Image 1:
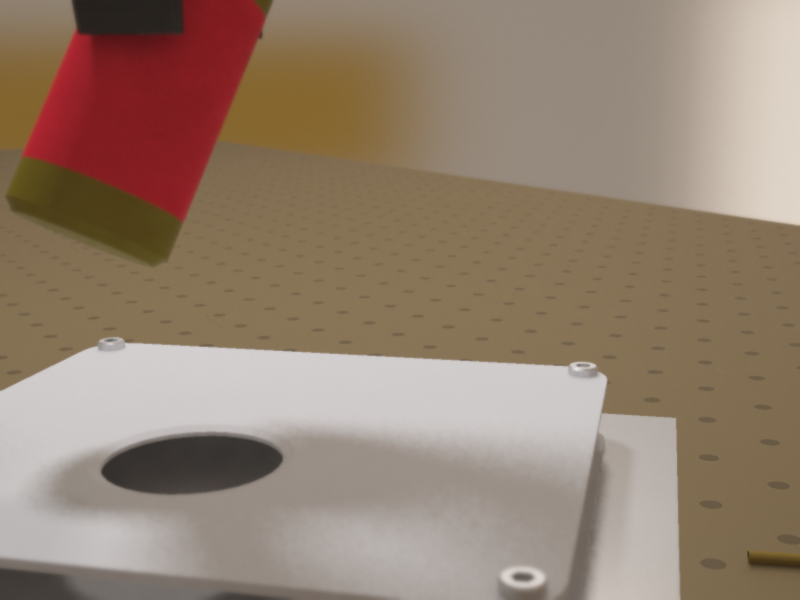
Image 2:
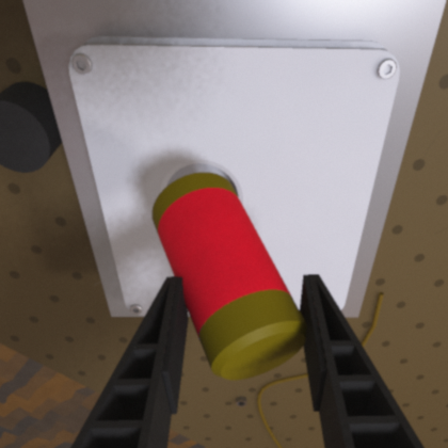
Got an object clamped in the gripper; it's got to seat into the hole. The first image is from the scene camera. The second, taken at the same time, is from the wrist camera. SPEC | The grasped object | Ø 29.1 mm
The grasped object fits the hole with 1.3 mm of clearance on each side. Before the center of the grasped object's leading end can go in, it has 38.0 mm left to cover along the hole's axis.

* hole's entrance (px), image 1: (193, 456)
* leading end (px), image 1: (83, 240)
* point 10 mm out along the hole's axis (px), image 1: (190, 401)
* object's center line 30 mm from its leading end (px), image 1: (149, 82)
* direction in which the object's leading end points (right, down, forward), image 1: [-0.35, 0.93, -0.11]
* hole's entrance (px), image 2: (201, 200)
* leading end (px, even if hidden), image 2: (192, 203)
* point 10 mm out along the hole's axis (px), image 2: (200, 211)
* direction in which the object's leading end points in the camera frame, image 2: [-0.38, -0.82, 0.44]
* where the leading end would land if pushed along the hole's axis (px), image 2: (199, 157)
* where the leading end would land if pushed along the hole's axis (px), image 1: (97, 448)
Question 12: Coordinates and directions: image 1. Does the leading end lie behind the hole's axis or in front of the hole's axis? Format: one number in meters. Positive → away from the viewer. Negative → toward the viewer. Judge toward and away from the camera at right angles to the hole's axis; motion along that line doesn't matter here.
0.0086
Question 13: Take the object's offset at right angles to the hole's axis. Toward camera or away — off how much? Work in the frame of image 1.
8.6 mm away from the camera.
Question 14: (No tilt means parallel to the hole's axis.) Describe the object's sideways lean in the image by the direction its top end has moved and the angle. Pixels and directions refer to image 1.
Right, 25°
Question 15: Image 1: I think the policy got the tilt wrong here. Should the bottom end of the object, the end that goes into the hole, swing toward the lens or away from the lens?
away
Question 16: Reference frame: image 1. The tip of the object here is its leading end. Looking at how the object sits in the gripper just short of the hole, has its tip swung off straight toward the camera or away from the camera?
Its tip has swung 13° toward the camera.
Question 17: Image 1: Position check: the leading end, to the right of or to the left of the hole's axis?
left
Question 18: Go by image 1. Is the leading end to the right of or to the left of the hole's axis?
left
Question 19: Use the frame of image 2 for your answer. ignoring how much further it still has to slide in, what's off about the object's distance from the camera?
it's too close
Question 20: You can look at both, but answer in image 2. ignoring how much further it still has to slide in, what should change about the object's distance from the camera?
make it farther
